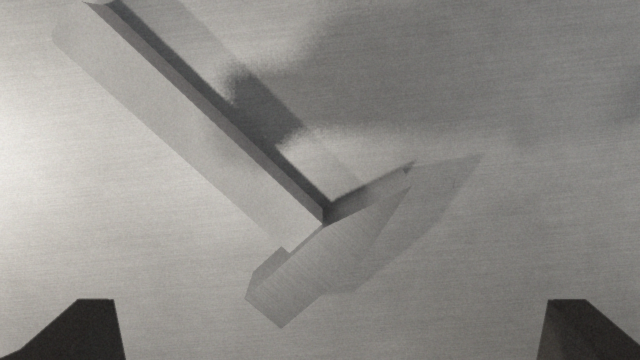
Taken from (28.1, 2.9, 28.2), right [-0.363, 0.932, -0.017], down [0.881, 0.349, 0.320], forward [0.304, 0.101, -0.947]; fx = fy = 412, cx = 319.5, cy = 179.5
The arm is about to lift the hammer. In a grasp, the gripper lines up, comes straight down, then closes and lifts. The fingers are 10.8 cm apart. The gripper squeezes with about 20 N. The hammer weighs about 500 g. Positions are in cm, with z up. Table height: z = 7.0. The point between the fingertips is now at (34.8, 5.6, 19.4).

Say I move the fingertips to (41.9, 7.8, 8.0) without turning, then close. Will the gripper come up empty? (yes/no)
yes

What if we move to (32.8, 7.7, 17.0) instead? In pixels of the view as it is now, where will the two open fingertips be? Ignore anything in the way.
(238, 256) and (597, 256)
